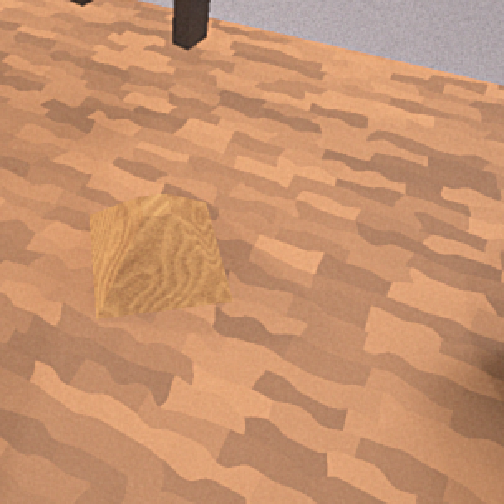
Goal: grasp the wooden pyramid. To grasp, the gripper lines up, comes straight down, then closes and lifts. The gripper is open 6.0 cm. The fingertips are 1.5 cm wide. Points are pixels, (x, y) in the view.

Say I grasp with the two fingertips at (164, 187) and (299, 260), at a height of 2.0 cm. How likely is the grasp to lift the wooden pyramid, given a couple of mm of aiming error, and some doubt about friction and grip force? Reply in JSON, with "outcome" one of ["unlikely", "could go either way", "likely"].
{"outcome": "unlikely"}
